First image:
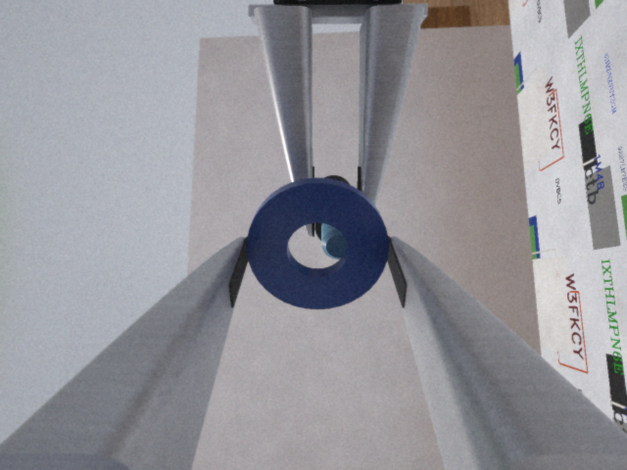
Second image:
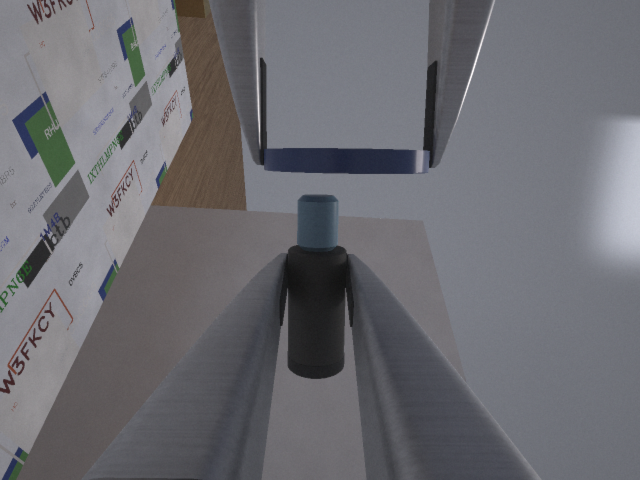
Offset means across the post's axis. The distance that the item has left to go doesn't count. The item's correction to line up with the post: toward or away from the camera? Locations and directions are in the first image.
Away

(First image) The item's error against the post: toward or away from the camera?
Toward

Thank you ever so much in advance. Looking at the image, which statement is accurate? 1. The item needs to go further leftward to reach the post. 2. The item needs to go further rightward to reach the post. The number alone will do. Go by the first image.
2

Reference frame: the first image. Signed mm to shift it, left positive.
-9.7 mm
